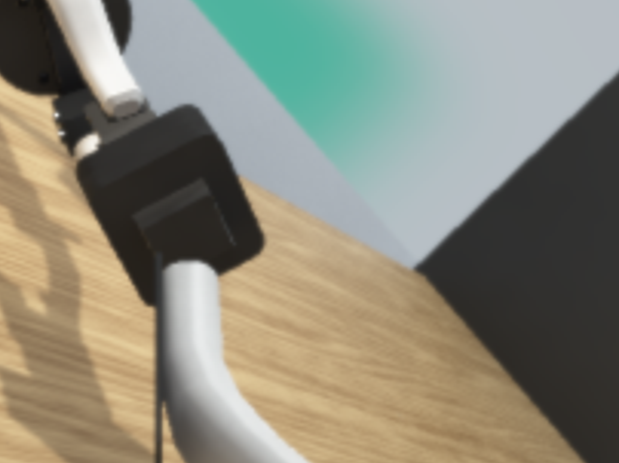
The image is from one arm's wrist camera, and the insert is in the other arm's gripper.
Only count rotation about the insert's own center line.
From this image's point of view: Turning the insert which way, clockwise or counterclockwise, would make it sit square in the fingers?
clockwise
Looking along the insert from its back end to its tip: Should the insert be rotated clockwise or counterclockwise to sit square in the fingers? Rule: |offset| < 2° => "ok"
counterclockwise
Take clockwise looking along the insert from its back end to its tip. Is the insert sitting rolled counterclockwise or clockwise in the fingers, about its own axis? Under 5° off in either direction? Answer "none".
clockwise
